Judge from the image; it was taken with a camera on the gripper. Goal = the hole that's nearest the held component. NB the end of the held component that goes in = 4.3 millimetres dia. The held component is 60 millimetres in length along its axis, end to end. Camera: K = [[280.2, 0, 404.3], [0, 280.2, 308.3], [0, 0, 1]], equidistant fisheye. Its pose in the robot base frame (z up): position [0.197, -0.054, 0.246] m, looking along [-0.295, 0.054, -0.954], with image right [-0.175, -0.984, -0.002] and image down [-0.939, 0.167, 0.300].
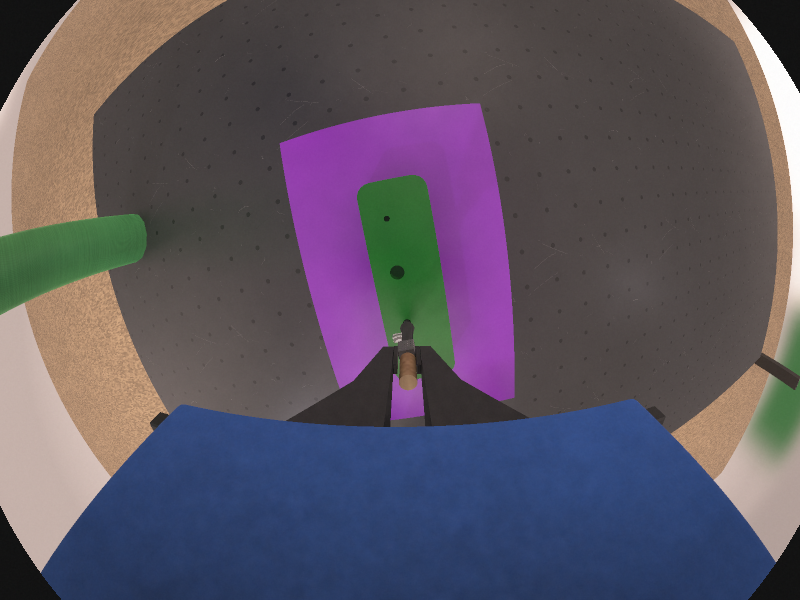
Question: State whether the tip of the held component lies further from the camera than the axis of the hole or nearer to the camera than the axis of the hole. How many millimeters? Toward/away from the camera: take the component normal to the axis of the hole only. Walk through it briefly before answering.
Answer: Leading end at [407, 323], hole at [407, 323]
Gap along the axis ≈ 1.5 mm
Pushed straight in, it lands at [407, 322]
Its miss has a component of 0.1 px nearer to the camera
Scale that way ≈ 1.67 px/mm
Offset = 0.1 / 1.67 = 0.1 mm
=> 0.1 mm nearer
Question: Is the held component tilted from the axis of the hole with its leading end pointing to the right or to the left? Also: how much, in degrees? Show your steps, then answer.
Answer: Leading end at [407, 323]
50 mm back along its center line: [407, 368]
If it were straight, that would be at [407, 368]
The difference has a component of 0.0 px to the left
At about 2.55 px/mm, that's 0.0 / 2.55 = 0.0 mm
Its tail end leans asin(0.0 / 50) = 0° that way
=> 0°
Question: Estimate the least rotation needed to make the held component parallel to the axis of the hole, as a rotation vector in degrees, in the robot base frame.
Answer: [0, 0, 0]
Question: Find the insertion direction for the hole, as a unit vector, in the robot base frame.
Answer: [0.00, 0.00, -1.00]
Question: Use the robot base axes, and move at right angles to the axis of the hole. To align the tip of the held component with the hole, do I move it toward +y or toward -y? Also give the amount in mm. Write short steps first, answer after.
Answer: Move to the right ≈ 0.0 mm, along [-0.16, -0.99, 0.00]
Move further from the camera ≈ 0.0 mm, along [-0.99, 0.16, 0.00]
y: 0.0 × -0.99 + 0.0 × 0.16 = 0.0 mm
=> 0.0 mm
